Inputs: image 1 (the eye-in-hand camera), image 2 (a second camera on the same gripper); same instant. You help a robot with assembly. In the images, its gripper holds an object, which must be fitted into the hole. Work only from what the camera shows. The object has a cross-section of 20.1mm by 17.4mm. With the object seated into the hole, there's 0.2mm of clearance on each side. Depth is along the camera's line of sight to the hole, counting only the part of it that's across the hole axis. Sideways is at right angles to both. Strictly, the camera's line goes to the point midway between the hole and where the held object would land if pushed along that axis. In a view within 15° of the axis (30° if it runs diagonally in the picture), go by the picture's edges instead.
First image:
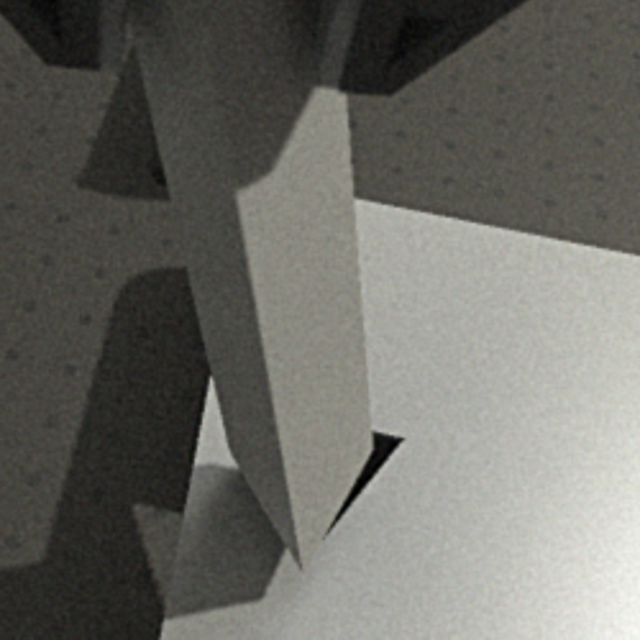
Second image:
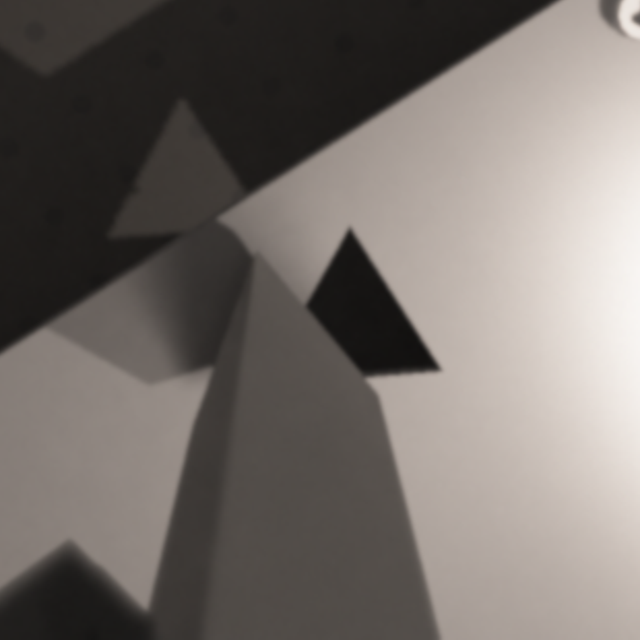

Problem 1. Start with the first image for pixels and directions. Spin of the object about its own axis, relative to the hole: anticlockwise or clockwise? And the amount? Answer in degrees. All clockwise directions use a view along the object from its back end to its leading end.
anticlockwise, 8 deg

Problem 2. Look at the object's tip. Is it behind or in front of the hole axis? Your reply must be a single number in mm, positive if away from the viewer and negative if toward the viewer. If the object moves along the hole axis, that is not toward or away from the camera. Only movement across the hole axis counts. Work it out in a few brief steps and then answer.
The first image: leading end at (301, 489), hole at (331, 459)
The second image: leading end at (276, 356), hole at (351, 328)
Let g be the gap along the axis, d the offset away from the first image's camera, and s the offset to the right in the first image
s ≈ -2.5 mm
In the first image it looks -5.2 mm out along the axis: 0.5 g + 0.87 d + 0.01 s = -5.2
In the second image it looks -8.5 mm across the axis (right is positive): 1.0 d - 0.07 s = -8.5
Solving: g = 4.7 mm, d = -8.7 mm
Answer: -8.7

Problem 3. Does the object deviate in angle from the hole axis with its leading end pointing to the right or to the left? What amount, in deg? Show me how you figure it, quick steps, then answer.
Leading end at (301, 489)
50 mm back along its center line: (265, 266)
If it were straight, that would be at (373, 271)
The difference has a component of 103.2 px to the left
At about 9.33 px/mm, that's 103.2 / 9.33 = 11.1 mm
Its back end leans asin(11.1 / 50) = 13° that way, so its leading end points to the right
Answer: right, 13 deg
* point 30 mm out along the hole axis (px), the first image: (372, 344)
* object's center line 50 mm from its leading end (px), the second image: (269, 546)
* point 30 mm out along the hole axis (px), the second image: (417, 468)
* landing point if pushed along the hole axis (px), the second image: (270, 338)
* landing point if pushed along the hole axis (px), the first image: (296, 505)
